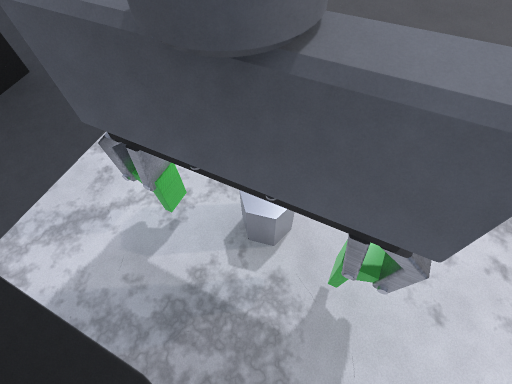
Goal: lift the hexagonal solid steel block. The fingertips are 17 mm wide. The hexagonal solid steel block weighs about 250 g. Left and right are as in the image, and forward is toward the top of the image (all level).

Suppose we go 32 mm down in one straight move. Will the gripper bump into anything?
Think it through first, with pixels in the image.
Path of the gripper's tip: [249, 233] to [251, 252]
Height above the table: 23 mm to -9 mm
After 23 mm, a finger hits the table at [180, 228].
Answer: Yes
